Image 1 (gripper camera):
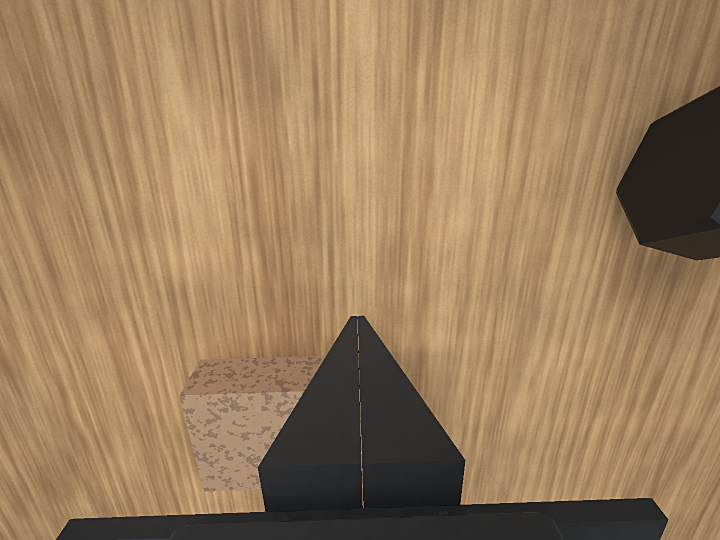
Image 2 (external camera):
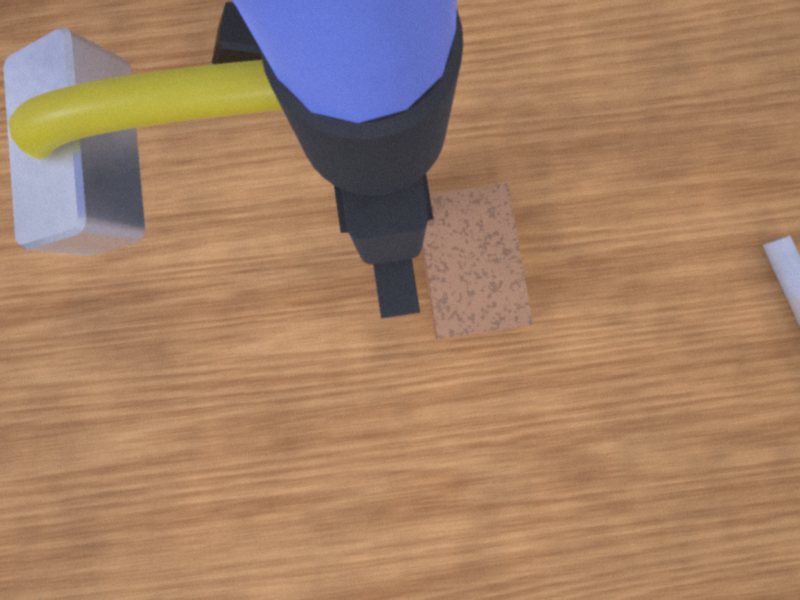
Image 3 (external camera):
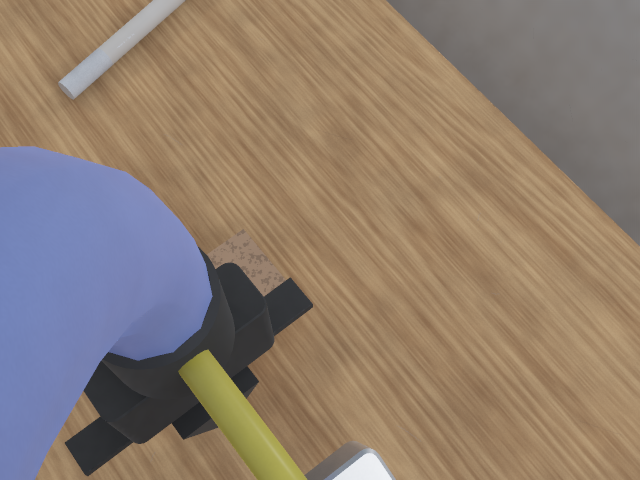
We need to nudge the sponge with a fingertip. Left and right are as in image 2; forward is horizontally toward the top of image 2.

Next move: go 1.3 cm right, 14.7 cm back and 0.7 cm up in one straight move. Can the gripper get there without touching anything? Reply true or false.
true
